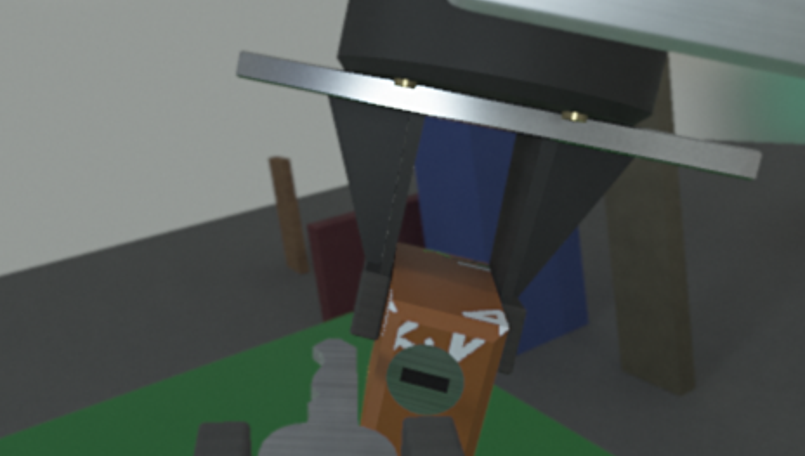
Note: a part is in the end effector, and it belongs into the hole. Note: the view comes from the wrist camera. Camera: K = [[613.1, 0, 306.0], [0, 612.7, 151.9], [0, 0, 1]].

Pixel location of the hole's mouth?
(424, 380)
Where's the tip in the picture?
(334, 345)
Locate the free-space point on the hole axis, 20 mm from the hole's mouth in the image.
(426, 448)
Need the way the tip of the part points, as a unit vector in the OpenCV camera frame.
[0.07, -0.20, 0.98]
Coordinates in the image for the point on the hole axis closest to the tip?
(424, 380)
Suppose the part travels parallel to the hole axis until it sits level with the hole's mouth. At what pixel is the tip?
(334, 344)
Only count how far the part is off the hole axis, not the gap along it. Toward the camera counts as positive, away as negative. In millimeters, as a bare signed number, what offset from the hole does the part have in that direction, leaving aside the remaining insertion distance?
4.2
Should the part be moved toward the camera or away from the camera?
away from the camera
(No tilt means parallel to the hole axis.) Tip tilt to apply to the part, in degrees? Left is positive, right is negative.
-6.0°
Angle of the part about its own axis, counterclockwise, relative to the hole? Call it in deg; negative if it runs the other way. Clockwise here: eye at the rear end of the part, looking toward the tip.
10.5
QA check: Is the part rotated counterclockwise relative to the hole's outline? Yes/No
Yes
